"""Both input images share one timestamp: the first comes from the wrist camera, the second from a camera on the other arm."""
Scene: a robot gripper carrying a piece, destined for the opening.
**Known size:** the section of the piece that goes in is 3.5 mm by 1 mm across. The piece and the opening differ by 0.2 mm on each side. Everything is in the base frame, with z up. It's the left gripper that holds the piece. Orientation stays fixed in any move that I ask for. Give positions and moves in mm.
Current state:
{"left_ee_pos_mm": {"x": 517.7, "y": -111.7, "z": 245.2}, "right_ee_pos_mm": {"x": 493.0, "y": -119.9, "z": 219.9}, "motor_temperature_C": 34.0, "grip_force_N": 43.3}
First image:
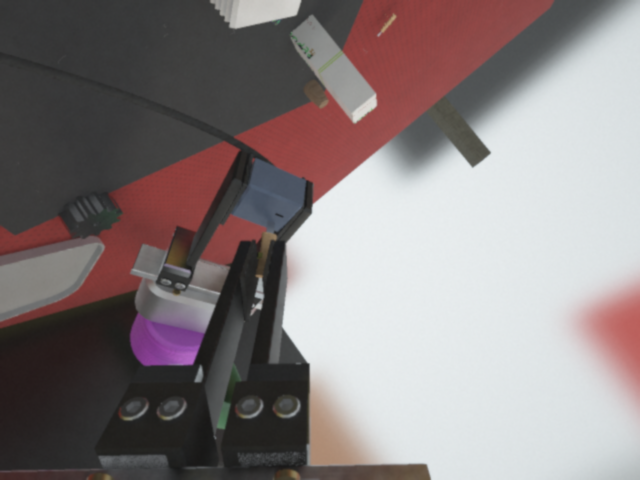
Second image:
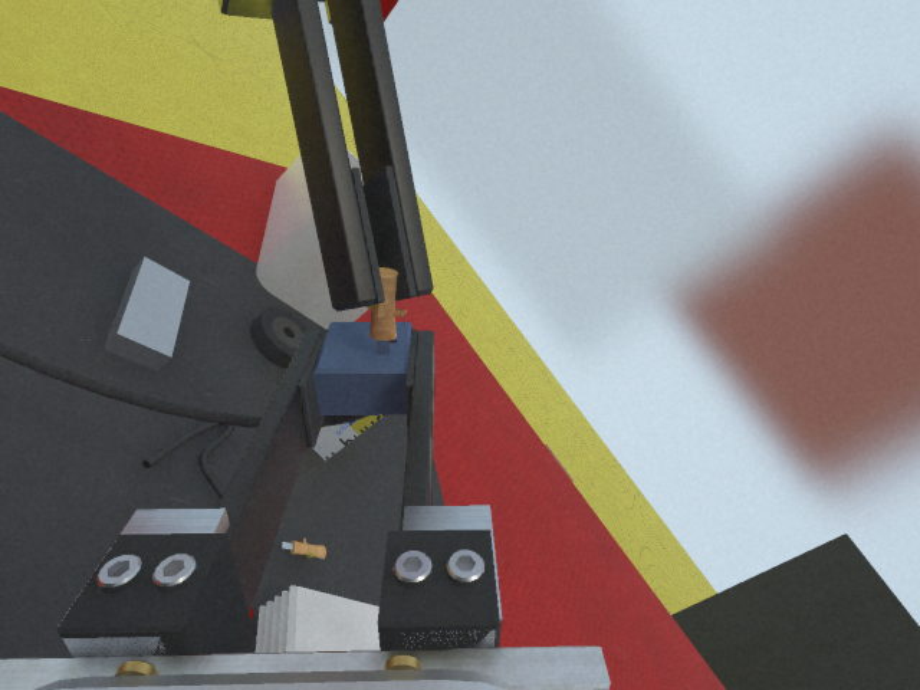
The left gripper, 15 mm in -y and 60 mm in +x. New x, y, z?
{"x": 577.7, "y": -126.7, "z": 245.2}
